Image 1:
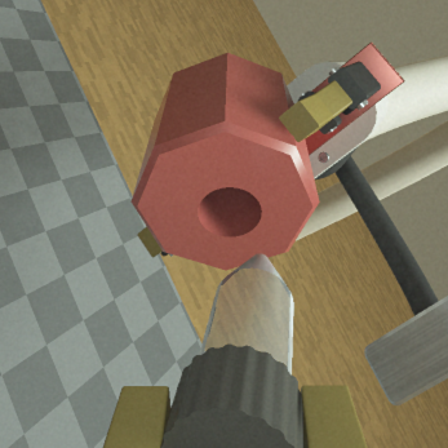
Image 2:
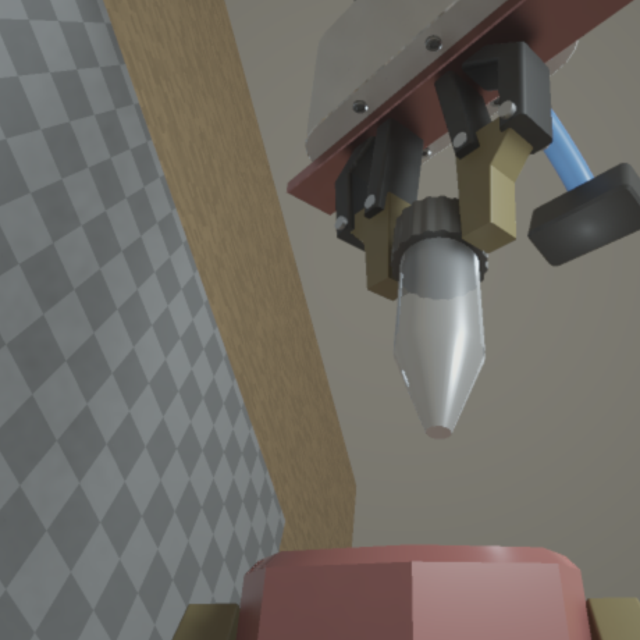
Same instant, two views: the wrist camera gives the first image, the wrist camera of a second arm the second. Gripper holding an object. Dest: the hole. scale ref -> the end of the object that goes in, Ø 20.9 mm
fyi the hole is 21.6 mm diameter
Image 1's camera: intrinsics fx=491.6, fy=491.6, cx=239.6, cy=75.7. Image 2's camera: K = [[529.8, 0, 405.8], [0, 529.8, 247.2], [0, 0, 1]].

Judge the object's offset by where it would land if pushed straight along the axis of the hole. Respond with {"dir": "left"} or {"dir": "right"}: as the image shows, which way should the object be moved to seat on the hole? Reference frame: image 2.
{"dir": "left"}

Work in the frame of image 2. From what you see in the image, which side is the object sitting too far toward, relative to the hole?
The right

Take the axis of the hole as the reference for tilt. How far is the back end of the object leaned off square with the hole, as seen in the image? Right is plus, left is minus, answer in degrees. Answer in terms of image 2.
3°

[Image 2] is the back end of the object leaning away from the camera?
yes

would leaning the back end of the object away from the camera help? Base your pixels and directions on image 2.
no

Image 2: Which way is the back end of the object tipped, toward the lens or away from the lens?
Away from the lens

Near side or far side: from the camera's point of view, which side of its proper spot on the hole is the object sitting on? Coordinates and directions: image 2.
Near side

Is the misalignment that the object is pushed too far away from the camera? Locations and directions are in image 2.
No

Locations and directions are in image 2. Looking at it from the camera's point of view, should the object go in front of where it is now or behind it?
behind
